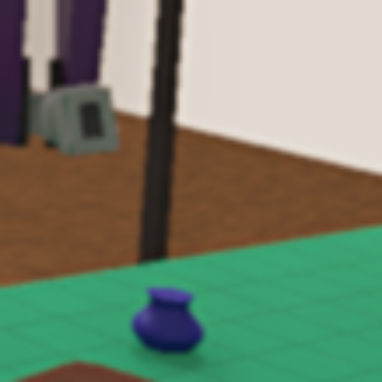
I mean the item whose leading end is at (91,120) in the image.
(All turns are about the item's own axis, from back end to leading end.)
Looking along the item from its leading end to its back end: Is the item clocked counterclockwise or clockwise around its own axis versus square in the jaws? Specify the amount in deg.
Counterclockwise, 10.6°
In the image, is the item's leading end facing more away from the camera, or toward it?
Toward
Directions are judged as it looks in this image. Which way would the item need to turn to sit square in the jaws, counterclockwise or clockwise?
Clockwise
